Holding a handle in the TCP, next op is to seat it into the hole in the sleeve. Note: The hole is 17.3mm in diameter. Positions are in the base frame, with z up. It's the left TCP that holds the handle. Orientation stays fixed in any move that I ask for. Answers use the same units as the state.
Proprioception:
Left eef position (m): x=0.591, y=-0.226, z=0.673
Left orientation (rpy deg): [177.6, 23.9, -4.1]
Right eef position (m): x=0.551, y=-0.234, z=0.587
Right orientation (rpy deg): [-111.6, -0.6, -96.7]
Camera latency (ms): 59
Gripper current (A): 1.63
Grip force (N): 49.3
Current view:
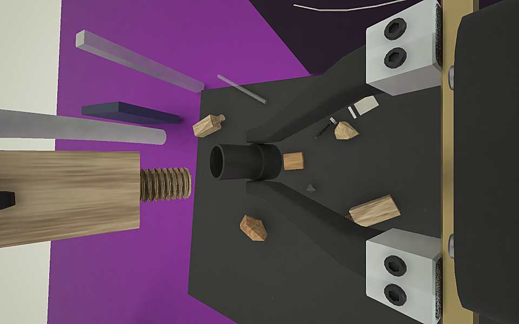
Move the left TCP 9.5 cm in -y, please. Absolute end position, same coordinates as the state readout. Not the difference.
x=0.591, y=-0.321, z=0.673
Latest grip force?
49.3 N
